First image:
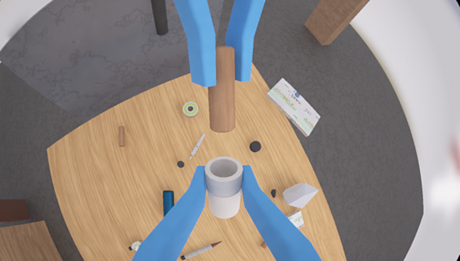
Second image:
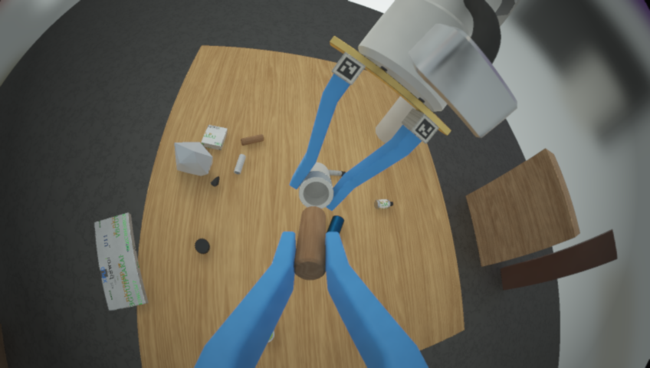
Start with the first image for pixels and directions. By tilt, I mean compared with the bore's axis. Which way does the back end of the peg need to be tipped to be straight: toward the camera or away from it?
The back end needs to be tipped toward the camera.

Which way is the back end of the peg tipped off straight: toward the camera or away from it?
The back end is tipped away from the camera.

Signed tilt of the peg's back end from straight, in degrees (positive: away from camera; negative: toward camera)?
+7°

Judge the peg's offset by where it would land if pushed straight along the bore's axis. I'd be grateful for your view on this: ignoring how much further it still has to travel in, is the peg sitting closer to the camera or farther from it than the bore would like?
farther

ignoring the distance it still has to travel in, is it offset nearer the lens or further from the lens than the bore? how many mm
further from the lens, 4.9 mm

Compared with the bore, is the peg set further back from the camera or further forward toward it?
Further back
